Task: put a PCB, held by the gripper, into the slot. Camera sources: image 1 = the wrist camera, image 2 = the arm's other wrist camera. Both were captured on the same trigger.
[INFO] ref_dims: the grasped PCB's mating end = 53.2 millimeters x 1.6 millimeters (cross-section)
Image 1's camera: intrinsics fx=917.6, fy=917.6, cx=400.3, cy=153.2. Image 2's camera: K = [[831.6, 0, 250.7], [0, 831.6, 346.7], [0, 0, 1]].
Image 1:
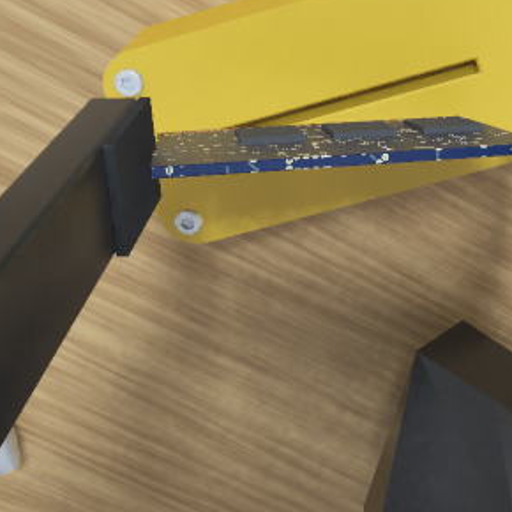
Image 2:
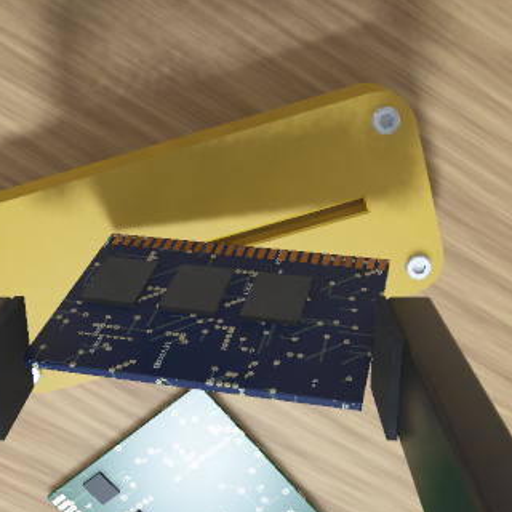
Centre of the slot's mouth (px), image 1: [334, 106]
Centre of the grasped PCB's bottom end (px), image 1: [314, 128]
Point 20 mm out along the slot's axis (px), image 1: [326, 148]
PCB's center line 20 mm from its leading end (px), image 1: [332, 141]
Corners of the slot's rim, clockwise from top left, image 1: [193, 138], [475, 59], [479, 73], [198, 150]
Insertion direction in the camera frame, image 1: [0.00, -0.39, 0.92]
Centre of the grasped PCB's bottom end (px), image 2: [246, 249]
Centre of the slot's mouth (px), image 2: [231, 242]
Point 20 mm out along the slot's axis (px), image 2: [229, 273]
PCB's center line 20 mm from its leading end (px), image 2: [218, 309]
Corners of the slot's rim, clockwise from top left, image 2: [99, 273], [364, 197], [368, 210], [104, 285]
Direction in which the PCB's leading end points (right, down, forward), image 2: [0.23, -0.60, 0.77]
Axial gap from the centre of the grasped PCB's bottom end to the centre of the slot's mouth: 8.3 mm
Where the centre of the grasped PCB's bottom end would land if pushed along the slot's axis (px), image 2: [246, 237]
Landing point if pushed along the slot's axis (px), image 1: [318, 111]
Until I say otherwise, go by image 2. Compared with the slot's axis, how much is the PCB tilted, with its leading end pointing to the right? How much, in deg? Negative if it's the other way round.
13
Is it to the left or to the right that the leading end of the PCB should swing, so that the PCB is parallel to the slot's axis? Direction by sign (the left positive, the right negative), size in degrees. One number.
13
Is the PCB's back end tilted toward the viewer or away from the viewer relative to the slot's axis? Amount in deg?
16° away
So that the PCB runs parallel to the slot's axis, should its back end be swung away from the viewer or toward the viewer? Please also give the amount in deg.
16° toward
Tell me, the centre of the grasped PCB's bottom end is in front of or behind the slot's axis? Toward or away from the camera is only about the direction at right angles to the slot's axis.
In front
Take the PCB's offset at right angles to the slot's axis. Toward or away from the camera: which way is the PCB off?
Toward the camera
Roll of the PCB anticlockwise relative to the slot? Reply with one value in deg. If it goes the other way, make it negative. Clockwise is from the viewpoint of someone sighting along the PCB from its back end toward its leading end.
-16
